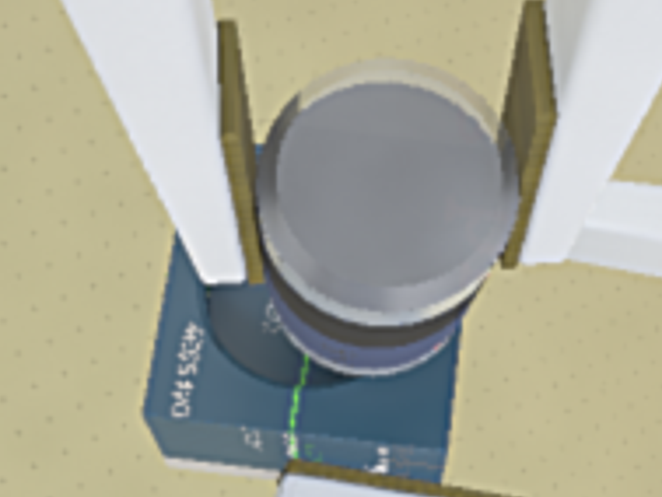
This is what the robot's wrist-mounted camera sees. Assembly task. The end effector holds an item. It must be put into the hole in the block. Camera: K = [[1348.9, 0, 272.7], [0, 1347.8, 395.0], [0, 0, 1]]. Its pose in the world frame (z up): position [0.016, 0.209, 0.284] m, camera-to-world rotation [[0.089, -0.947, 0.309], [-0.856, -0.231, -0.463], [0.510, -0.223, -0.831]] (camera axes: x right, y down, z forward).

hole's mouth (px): [308, 283]
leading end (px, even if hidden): [368, 277]
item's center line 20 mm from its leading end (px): [377, 235]
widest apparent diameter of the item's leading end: 171 px
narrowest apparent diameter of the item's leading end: 165 px
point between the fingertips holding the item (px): [378, 227]
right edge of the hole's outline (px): [412, 279]
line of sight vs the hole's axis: 23°
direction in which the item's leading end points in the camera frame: [0.02, 0.15, 0.99]
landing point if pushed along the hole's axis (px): [368, 287]

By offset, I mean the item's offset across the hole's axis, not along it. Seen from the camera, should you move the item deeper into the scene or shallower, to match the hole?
Deeper

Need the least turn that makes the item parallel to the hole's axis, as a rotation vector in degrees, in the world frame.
[-3, 8, -5]

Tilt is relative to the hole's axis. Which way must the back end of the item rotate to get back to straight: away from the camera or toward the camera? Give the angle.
Away from the camera, 10°

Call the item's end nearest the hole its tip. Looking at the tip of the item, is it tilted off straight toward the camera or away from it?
Away

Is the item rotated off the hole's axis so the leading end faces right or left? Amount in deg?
2° left

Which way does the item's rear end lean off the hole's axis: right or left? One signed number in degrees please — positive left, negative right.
-2

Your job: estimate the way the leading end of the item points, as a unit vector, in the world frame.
[0.17, -0.51, -0.84]
